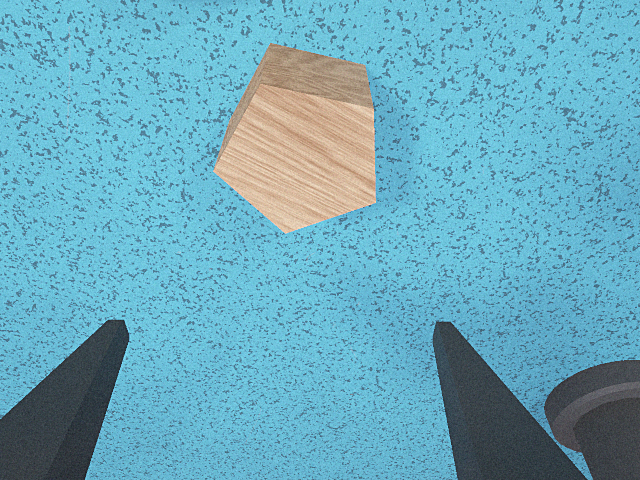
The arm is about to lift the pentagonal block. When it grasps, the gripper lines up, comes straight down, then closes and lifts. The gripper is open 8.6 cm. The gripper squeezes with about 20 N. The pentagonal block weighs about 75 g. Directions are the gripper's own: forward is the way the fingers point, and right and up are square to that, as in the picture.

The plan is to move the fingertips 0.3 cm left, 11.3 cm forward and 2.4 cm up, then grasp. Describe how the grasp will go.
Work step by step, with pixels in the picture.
Open fingertips: (187, 86) and (389, 88)
Their height above the table: 0.5 cm
Way in: clear.
The fingers overlap it by 3.9 cm from their tips.
Width at the pads: 5.4 cm
Once gripped, the pads press on it about 20° from head-on.
Weight: about 75 g
Center of mass: (303, 137), 1.5 cm horizontally from the middle of where it's gripped
The pads can hold that.
Answer: It's held firmly, and lifts cleanly.
